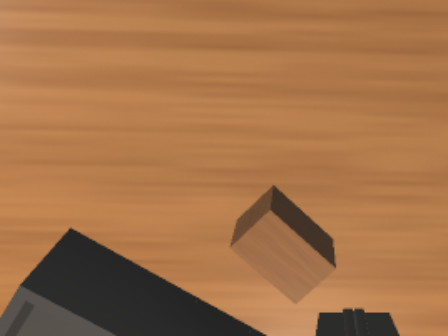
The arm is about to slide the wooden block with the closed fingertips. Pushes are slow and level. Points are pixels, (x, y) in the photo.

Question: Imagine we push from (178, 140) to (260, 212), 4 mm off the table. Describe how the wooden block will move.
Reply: It slides along with almost no turn.
